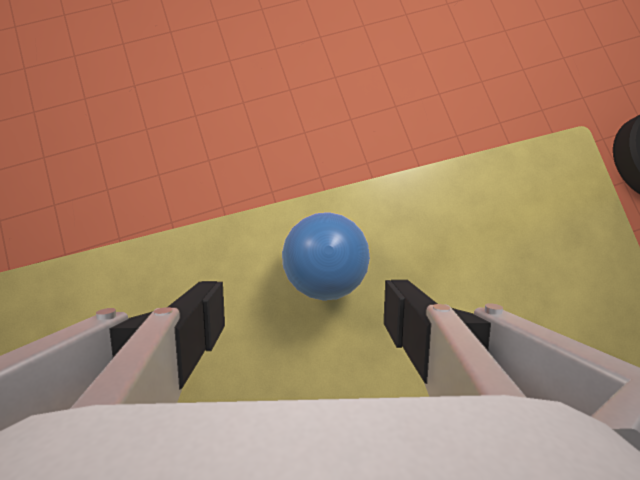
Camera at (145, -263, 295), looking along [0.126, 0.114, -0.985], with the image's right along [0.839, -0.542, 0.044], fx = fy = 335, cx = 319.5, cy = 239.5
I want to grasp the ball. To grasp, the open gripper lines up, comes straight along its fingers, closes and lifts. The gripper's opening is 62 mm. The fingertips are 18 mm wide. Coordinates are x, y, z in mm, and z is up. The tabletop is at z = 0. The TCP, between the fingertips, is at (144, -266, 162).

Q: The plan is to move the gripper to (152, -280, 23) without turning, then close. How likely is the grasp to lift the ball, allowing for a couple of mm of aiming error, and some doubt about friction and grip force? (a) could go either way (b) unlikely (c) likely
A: b

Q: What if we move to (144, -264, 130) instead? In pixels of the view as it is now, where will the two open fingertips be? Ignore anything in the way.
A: (238, 299) and (366, 298)

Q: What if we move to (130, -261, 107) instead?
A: (223, 307) and (336, 306)

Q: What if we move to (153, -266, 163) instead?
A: (244, 290) and (403, 289)

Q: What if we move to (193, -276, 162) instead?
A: (345, 256) and (496, 256)

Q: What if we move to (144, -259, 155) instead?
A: (220, 289) and (370, 287)

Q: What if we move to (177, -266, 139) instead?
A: (298, 263) and (429, 262)

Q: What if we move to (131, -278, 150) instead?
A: (221, 344) and (369, 341)
